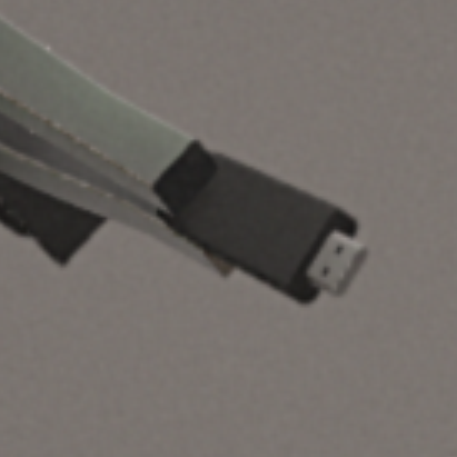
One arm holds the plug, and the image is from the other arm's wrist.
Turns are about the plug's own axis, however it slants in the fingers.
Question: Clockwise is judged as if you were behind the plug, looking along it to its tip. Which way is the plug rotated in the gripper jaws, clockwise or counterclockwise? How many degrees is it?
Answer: 13° clockwise
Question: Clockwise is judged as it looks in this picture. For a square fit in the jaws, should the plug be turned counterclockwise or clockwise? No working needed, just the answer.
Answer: Clockwise
